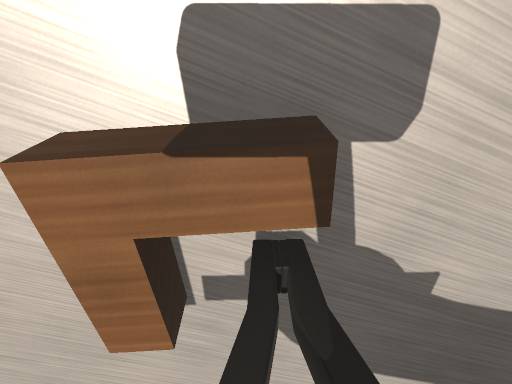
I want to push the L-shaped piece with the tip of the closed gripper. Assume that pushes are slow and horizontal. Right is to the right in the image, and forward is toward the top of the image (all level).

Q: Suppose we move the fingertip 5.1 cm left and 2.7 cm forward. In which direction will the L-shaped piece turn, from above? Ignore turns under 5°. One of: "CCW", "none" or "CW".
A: none
